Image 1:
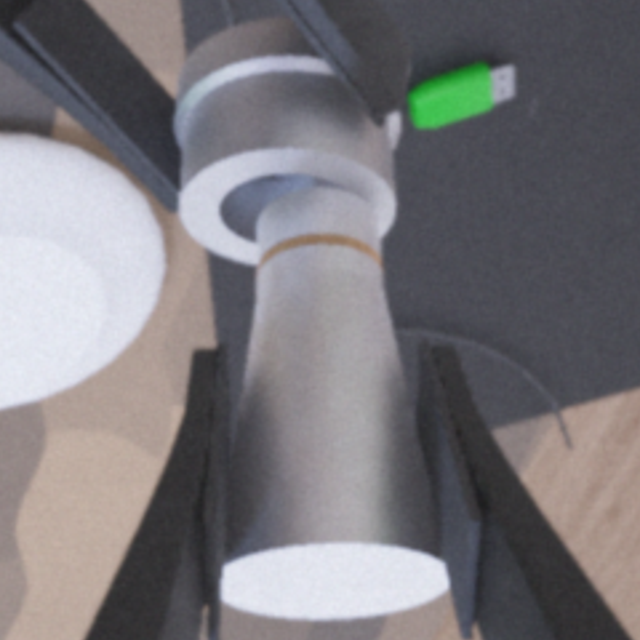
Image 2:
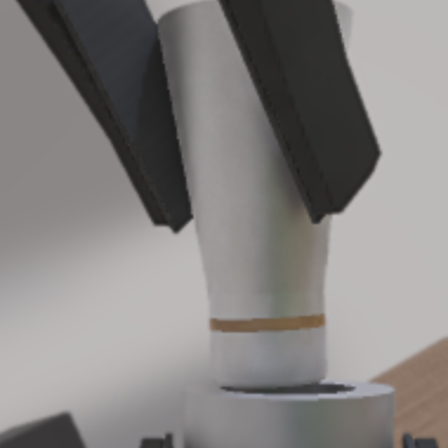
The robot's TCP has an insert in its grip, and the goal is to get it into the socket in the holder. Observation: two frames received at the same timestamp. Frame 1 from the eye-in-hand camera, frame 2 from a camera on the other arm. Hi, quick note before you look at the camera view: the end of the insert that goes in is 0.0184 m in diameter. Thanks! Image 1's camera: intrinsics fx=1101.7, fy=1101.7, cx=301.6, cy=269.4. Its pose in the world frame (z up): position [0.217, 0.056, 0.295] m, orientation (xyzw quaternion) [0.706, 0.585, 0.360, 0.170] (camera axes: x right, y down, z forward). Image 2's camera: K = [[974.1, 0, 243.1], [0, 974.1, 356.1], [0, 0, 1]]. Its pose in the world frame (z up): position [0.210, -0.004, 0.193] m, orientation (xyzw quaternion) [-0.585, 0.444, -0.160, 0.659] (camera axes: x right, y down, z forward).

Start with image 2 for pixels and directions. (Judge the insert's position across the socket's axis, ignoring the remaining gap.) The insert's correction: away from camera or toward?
Toward the camera.
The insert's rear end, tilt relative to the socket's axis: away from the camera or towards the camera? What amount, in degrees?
2 degrees towards
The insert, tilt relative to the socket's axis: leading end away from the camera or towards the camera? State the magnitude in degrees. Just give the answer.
2 degrees away
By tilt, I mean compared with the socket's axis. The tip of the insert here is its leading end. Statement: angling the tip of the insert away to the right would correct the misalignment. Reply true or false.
false
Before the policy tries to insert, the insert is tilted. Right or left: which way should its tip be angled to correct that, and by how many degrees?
Left, 2 degrees
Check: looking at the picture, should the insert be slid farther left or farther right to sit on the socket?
Farther right
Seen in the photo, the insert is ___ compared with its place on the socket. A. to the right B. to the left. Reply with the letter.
B
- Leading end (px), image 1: (317, 221)
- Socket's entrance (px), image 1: (287, 212)
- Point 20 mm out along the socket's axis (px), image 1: (287, 330)
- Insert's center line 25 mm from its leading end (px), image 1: (323, 367)
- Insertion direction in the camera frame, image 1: [-0.01, -0.87, 0.50]
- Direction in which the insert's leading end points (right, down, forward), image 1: [-0.02, -0.84, 0.54]
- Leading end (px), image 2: (269, 380)
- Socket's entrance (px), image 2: (287, 387)
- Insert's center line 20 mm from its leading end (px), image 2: (264, 253)
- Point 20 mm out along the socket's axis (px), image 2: (288, 258)
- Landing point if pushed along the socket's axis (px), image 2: (269, 385)
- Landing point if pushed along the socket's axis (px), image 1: (317, 217)
